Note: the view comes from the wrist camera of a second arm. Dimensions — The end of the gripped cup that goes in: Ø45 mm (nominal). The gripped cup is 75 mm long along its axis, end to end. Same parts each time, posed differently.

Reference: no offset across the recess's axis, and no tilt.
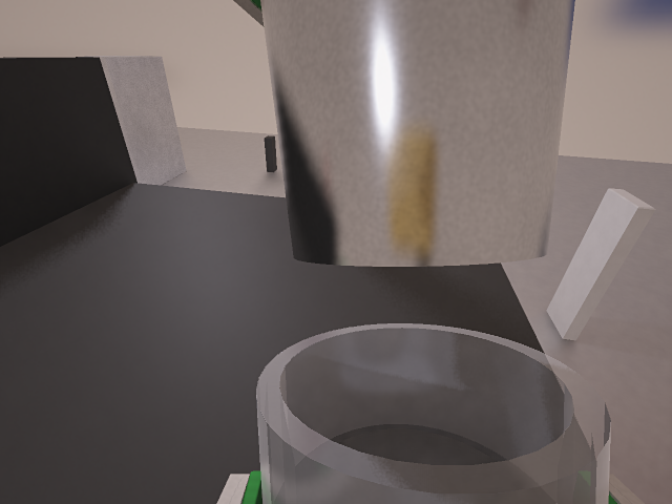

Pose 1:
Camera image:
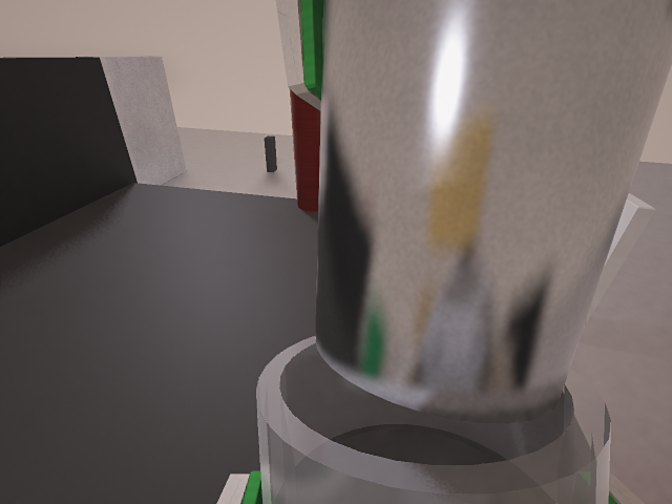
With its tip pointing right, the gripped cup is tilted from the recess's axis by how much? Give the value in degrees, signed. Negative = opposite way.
-9

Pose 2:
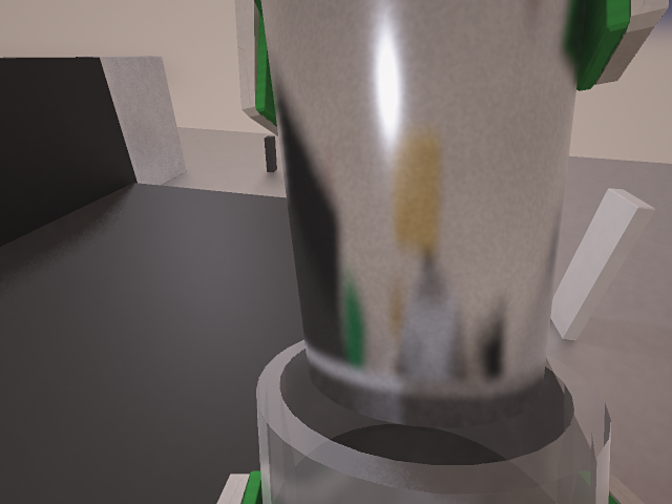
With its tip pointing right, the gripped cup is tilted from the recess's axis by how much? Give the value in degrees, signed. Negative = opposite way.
0

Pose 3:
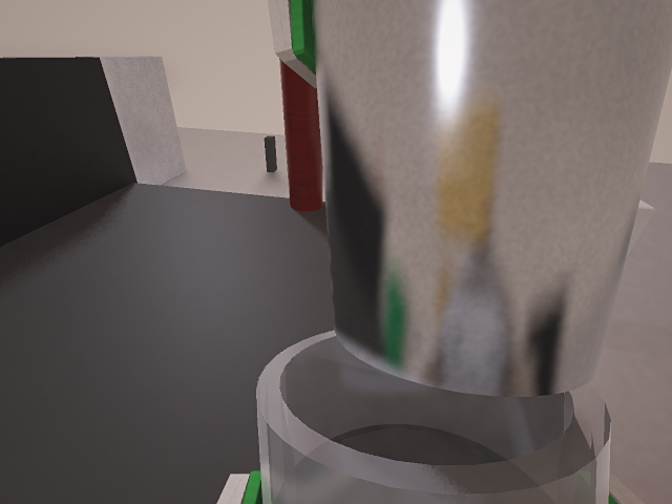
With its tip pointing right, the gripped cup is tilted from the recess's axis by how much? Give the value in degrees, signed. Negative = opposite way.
-3
